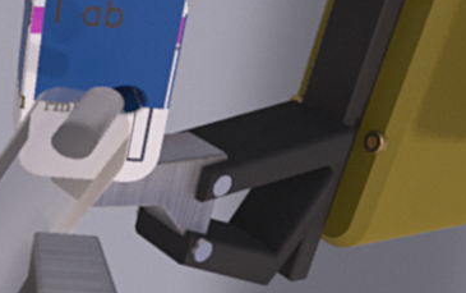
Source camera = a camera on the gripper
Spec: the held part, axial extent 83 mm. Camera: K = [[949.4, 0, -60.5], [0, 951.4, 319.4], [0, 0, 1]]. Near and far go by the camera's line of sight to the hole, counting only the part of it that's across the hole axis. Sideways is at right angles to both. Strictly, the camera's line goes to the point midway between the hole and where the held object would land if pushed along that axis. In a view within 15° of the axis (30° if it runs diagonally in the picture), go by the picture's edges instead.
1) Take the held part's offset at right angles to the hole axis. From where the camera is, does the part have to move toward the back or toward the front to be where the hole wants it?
back
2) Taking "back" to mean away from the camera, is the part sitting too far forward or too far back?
too far forward
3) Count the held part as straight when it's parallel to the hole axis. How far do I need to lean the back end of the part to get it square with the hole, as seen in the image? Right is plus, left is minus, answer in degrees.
21°
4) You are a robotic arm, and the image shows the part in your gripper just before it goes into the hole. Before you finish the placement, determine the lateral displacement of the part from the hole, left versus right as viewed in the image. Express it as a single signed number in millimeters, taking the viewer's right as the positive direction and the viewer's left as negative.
-3.1 mm
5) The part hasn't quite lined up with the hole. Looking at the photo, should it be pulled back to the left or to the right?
It should be pulled back to the right.
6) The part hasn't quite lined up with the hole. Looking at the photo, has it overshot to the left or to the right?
It has overshot to the left.
